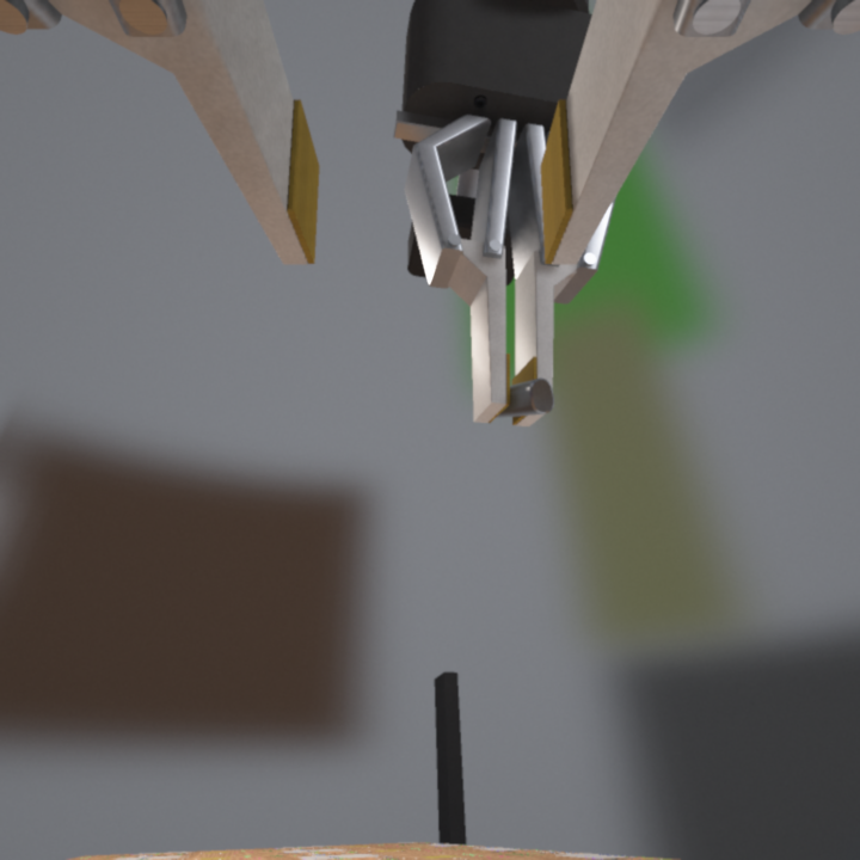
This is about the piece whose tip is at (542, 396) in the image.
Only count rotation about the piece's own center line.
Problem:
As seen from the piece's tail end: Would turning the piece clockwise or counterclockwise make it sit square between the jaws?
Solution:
counterclockwise
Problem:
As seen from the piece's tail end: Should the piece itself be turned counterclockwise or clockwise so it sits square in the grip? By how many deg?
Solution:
counterclockwise, 15°
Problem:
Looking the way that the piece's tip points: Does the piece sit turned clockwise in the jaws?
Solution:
yes
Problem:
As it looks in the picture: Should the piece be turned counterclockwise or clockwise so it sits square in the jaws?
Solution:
clockwise
